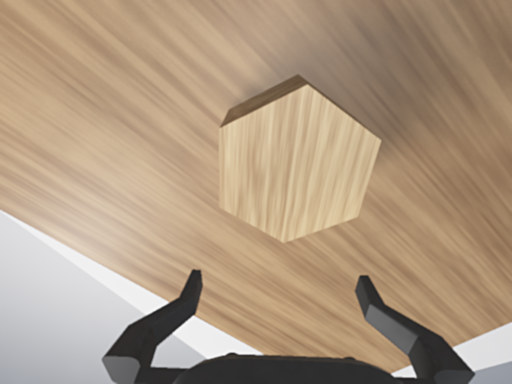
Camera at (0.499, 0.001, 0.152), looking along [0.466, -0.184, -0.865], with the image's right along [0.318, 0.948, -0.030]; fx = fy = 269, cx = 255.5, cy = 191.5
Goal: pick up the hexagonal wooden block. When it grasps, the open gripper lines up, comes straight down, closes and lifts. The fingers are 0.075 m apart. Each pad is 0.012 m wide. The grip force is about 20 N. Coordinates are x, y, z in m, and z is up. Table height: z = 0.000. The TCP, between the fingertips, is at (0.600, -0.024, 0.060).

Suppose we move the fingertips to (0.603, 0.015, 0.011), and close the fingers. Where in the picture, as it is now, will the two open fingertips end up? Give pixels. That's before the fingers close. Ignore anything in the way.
(277, 208) and (398, 211)

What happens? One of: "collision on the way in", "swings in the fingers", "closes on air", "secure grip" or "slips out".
collision on the way in
